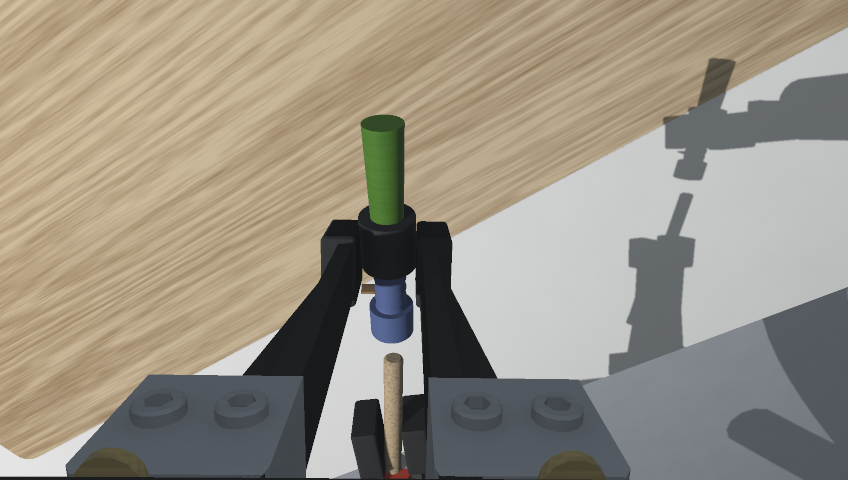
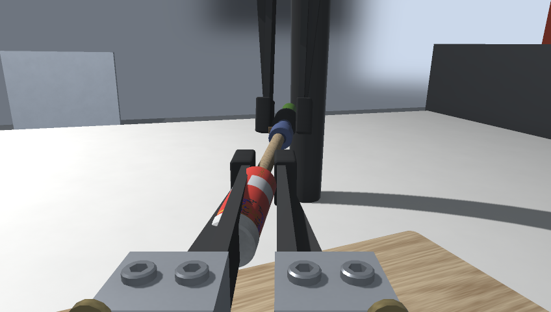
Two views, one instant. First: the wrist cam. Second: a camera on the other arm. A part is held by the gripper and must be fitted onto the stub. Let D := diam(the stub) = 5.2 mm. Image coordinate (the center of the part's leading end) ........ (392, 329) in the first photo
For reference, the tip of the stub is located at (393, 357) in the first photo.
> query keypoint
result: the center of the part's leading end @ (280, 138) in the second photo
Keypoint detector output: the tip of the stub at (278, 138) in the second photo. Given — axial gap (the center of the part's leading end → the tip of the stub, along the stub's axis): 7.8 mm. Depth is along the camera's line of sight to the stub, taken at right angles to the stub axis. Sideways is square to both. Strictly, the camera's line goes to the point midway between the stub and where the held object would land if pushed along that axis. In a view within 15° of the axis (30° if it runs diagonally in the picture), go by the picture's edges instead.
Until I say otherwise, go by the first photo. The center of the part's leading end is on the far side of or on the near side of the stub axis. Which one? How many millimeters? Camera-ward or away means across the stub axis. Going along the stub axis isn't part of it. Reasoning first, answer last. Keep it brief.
The first photo: leading end at (392, 329), stub at (393, 357)
The second photo: leading end at (280, 138), stub at (278, 138)
Let g be the gap along the axis, d the offset away from the first photo's camera, and s the offset to the right in the first photo
s ≈ -0.3 mm
In the first photo it looks 7.3 mm out along the axis: 0.7 g + 0.71 d = 7.3
In the second photo it looks 0.3 mm out along the axis: 0.33 g - 0.87 d + 0.37 s = 0.3
Solving: g = 7.9 mm, d = 2.5 mm
Answer: Far side, 2.5 mm

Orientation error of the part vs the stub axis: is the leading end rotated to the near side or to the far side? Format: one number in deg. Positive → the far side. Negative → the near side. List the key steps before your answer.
Leading end at (392, 329)
50 mm back along its center line: (384, 154)
If it were straight, that would be at (392, 154)
The difference has a component of 0.1 px to the far side
At about 2.07 px/mm, that's 0.1 / 2.07 = 0.0 mm
Its rear end leans asin(0.0 / 50) = 0° that way
Answer: 0

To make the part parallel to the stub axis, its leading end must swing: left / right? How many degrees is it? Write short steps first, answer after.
Leading end at (392, 329)
50 mm back along its center line: (384, 154)
If it were straight, that would be at (392, 154)
The difference has a component of 8.8 px left
At about 4.74 px/mm, that's 8.8 / 4.74 = 1.9 mm
Its rear end leans asin(1.9 / 50) = 2° that way, so its leading end points right
Answer: Left, 2°
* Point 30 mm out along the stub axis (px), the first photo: (393, 266)
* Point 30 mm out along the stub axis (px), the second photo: (286, 121)
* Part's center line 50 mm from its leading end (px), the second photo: (288, 113)
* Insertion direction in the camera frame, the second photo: [-0.14, 0.34, -0.93]
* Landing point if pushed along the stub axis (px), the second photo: (277, 144)
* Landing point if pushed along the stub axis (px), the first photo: (392, 351)

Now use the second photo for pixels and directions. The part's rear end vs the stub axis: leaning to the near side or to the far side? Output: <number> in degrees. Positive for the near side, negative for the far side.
-1

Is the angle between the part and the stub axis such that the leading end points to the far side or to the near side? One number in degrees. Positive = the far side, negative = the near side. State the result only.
-1
